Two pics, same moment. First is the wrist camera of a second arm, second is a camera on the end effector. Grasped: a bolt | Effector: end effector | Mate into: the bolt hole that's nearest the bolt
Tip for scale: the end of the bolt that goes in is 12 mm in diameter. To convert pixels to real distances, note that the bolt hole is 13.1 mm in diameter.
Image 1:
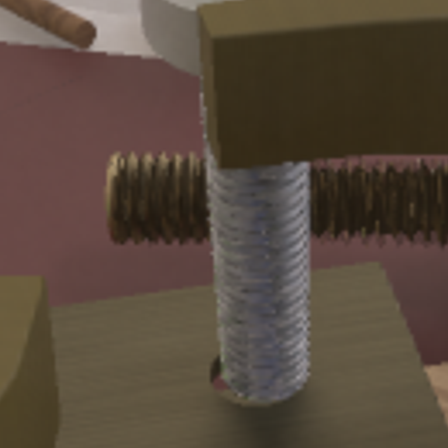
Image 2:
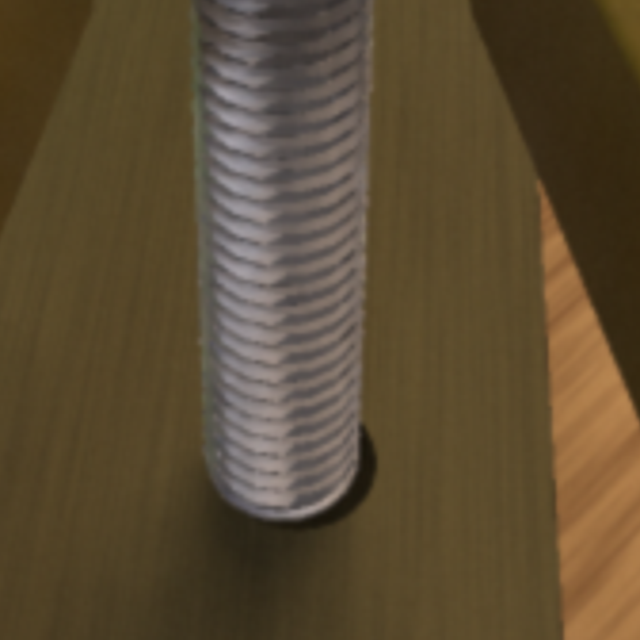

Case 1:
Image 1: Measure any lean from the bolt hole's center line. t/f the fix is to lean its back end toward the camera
false
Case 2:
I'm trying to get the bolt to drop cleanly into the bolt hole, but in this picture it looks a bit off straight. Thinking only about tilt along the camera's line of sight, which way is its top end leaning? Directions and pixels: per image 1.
Toward the camera
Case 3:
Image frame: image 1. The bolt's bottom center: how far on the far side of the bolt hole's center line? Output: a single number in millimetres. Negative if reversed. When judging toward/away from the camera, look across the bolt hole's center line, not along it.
-0.8
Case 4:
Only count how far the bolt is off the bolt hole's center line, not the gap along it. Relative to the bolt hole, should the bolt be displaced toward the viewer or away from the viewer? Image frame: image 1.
Away from the viewer
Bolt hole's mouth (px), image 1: (257, 372)
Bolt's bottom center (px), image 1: (265, 371)
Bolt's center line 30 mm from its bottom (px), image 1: (258, 200)
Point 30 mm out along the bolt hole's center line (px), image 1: (249, 186)
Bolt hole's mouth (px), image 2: (293, 455)
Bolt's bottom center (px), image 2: (281, 458)
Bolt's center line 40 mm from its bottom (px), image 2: (281, 56)
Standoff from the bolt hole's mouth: 0.7 mm
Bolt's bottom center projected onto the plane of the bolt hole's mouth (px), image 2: (280, 464)
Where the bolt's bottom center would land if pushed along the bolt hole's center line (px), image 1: (265, 375)
